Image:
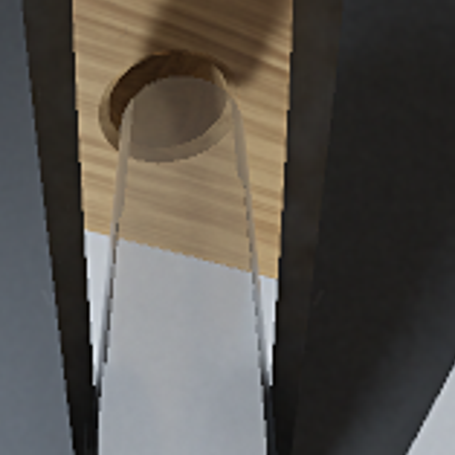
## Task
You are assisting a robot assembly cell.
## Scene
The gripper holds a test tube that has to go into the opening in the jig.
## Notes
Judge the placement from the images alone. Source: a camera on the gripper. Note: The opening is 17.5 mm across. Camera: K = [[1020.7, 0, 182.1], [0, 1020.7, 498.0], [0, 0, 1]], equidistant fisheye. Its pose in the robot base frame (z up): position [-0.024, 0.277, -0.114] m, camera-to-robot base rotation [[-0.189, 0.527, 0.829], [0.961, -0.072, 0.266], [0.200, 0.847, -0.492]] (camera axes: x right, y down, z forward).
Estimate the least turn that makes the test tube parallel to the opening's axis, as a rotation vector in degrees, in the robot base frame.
[-13, 9, 0]
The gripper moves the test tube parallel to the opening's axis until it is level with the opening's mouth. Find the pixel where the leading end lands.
[174, 103]
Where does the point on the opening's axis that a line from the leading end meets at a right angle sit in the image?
[178, 132]
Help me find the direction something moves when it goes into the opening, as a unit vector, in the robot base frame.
[0.00, 0.00, -1.00]
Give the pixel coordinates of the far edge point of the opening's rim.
[184, 150]
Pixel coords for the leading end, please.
[182, 127]
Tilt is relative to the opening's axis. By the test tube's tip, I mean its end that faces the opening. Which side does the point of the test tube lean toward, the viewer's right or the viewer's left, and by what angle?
The viewer's right, 8°
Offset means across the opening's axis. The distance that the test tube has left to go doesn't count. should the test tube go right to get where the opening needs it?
no
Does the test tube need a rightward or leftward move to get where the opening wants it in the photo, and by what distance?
Leftward, 0.8 mm
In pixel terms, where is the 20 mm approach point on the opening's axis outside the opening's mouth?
[200, 200]
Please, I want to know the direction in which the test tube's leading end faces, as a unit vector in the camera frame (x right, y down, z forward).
[0.00, -0.75, 0.67]
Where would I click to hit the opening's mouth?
[170, 108]
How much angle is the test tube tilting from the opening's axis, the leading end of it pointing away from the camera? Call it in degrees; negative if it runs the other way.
14
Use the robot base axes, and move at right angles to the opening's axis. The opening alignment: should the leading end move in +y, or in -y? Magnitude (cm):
-y, 0.04 cm
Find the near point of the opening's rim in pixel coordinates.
[155, 62]
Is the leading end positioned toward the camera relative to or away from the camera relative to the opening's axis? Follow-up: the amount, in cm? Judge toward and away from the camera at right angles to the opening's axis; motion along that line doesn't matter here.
Toward, 0.07 cm
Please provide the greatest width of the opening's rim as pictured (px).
122 px
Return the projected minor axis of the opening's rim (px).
92 px
